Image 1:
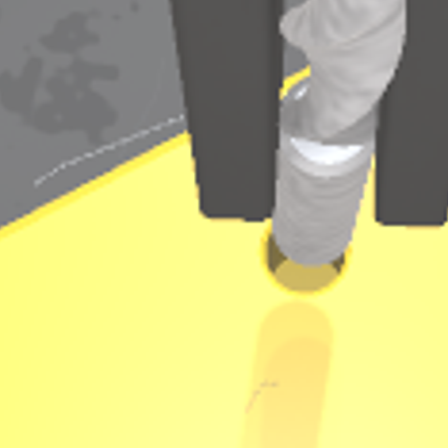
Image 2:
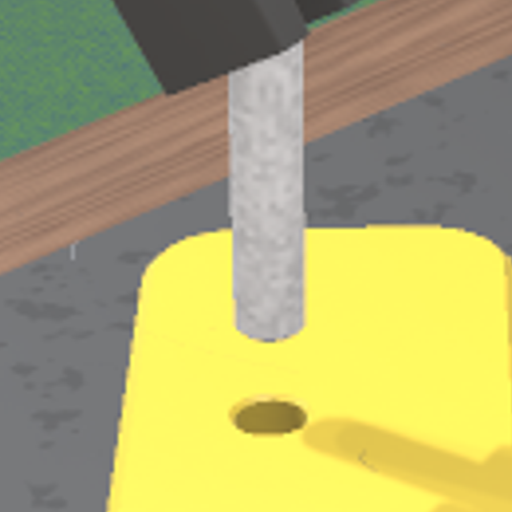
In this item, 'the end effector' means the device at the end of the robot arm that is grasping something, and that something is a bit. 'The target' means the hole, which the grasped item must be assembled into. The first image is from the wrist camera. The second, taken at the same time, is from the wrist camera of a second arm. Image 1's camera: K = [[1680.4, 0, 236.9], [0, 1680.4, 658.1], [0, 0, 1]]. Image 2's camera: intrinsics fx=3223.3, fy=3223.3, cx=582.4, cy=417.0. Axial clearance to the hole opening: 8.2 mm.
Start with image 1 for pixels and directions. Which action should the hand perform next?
Move the bit 0.1 cm to the left. Then guide it straight in.
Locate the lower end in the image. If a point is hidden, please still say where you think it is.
(312, 226)
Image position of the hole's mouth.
(305, 251)
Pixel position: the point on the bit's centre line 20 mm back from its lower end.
(323, 155)
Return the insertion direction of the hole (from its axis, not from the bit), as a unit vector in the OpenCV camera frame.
[0.04, -0.02, 1.00]
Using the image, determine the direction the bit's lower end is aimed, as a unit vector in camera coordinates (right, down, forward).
[0.01, -0.03, 1.00]
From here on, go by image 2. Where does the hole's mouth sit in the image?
(270, 414)
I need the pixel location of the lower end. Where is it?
(269, 328)
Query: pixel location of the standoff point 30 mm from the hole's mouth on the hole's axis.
(254, 100)
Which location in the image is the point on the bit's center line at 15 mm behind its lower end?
(267, 170)
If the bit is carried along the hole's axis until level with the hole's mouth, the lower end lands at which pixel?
(274, 411)
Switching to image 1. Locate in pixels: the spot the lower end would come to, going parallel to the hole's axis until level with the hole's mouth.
(312, 251)
